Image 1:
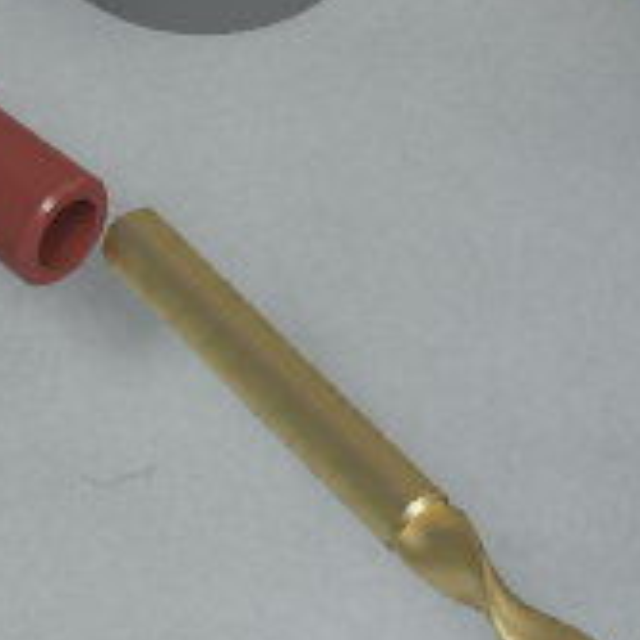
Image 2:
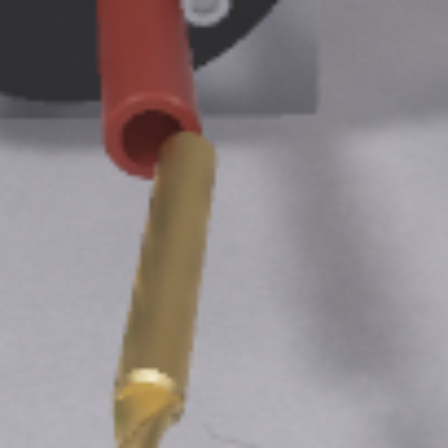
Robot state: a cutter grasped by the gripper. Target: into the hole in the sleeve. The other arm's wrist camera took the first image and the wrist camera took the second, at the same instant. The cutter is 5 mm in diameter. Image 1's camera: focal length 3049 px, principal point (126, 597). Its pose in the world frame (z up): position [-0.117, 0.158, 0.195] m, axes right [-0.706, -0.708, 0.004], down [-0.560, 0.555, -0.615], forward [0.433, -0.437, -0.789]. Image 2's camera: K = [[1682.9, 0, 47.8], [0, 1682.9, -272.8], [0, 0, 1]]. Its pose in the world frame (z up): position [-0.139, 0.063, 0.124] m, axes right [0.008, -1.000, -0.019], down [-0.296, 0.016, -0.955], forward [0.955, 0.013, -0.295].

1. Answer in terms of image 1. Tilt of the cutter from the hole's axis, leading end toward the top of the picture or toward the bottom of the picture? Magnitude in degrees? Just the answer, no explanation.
Up, 7°
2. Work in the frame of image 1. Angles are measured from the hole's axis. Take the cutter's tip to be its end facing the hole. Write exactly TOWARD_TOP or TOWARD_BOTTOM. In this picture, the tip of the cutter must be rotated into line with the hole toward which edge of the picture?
TOWARD_BOTTOM
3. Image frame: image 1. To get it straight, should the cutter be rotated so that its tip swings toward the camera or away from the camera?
Toward the camera
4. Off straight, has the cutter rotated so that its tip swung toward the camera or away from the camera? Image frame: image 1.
Away from the camera
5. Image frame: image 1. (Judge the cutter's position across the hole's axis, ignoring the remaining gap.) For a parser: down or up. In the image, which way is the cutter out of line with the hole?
up
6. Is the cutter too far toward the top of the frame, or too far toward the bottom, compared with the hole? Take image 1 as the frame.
Too far toward the top
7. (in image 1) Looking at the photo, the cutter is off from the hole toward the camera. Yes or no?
No
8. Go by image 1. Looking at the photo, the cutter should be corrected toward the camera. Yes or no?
Yes
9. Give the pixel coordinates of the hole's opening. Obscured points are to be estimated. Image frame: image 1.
(67, 234)
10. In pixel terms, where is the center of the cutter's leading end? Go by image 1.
(126, 233)
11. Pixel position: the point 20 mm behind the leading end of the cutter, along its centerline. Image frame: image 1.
(306, 412)
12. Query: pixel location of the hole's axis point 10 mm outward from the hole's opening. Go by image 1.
(171, 311)
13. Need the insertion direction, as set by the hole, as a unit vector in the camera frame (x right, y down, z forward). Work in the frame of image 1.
[-0.71, -0.56, 0.43]
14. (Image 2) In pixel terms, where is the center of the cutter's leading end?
(188, 154)
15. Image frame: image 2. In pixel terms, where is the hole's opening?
(152, 138)
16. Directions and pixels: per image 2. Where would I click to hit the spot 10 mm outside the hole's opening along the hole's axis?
(158, 203)
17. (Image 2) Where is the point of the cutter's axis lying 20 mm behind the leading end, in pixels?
(165, 297)
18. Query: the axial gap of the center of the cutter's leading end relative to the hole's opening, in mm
2.8 mm
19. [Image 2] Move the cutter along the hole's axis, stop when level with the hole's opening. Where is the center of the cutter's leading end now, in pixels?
(186, 137)
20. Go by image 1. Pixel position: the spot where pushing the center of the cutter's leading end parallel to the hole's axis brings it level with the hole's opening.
(97, 212)
